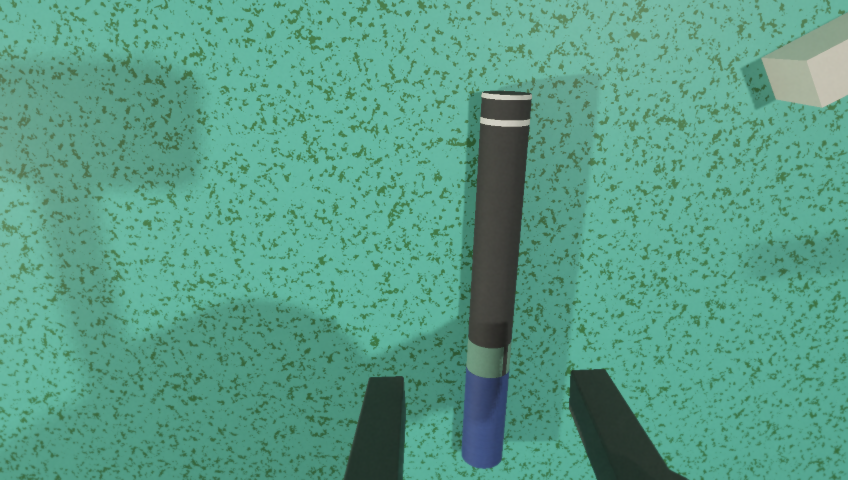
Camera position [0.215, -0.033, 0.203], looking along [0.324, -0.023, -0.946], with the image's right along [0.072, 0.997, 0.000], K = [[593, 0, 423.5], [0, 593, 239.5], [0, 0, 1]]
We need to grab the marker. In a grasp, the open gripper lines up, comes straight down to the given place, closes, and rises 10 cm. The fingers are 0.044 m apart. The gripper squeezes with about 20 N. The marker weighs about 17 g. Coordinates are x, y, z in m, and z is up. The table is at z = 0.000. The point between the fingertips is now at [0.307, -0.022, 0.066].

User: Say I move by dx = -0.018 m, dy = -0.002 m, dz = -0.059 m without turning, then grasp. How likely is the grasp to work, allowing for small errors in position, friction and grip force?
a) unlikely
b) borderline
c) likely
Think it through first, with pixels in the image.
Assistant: Open fingertips: [400, 256] and [525, 251]
Their height above the table: 0.007 m
Way in: clear.
The fingers overlap it by 0.009 m from their tips.
Width at the pads: 0.016 m
Once gripped, the pads press on it about 5° from head-on.
Weight: about 17 g
Center of mass: [492, 294], 0.015 m horizontally from the middle of where it's gripped
The pads can hold that.
Answer: c

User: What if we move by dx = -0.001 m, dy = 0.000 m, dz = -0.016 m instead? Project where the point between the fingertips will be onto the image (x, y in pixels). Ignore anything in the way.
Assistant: [481, 357]

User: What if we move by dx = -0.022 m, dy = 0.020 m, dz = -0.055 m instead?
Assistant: [527, 242]

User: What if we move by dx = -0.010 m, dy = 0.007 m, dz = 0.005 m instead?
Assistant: [516, 369]

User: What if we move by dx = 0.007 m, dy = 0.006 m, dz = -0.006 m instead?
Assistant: [508, 402]
